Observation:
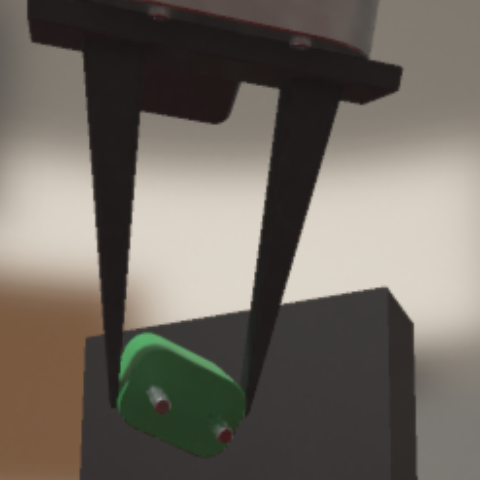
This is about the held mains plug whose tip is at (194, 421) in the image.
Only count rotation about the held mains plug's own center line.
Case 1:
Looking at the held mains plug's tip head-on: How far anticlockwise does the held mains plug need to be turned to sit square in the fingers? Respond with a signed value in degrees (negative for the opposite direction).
21.5

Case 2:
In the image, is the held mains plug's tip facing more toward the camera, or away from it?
toward
